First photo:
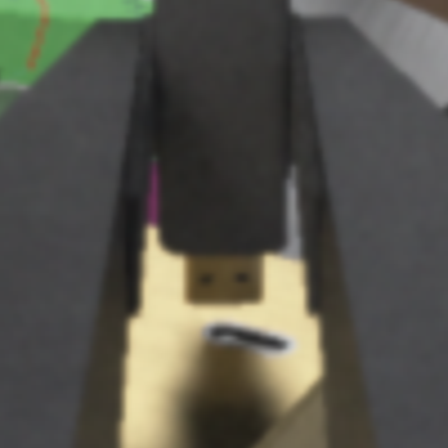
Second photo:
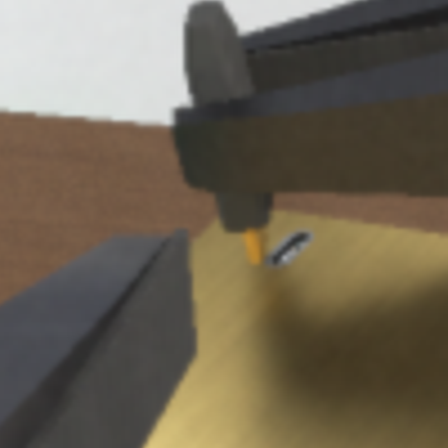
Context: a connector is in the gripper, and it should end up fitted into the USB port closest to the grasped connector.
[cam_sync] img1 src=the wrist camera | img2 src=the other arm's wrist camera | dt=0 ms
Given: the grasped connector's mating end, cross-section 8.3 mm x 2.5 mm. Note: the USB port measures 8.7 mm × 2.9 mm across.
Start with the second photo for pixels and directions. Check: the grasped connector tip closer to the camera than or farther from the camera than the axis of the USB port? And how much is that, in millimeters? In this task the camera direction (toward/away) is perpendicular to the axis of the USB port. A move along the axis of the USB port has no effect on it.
Closer, 1.6 mm
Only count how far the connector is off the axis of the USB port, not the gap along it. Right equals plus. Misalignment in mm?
-4.5 mm
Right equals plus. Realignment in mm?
4.5 mm
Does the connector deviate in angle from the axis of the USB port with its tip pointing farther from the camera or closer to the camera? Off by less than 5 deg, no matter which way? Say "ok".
ok
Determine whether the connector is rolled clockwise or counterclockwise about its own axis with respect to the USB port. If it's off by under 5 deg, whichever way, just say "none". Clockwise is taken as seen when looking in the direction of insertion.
Counterclockwise
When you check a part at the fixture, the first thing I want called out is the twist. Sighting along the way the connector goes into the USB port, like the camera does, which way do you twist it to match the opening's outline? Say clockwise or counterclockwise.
clockwise
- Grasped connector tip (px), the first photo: [224, 301]
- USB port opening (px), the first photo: [248, 338]
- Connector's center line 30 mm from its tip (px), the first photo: [221, 27]
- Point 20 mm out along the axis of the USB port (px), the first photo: [247, 159]
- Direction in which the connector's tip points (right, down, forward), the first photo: [0.02, 0.96, 0.28]
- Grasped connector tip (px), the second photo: [259, 249]
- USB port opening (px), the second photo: [289, 248]
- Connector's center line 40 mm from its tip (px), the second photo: [203, 16]
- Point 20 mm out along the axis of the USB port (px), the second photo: [263, 136]
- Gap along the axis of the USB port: 2.0 mm
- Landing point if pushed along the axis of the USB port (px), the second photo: [261, 260]
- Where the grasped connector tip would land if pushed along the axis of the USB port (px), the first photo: [224, 318]
